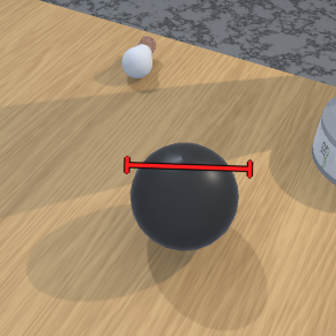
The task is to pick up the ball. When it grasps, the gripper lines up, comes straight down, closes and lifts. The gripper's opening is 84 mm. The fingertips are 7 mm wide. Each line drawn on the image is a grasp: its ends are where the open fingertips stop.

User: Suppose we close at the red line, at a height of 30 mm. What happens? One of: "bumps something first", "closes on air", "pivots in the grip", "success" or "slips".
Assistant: slips
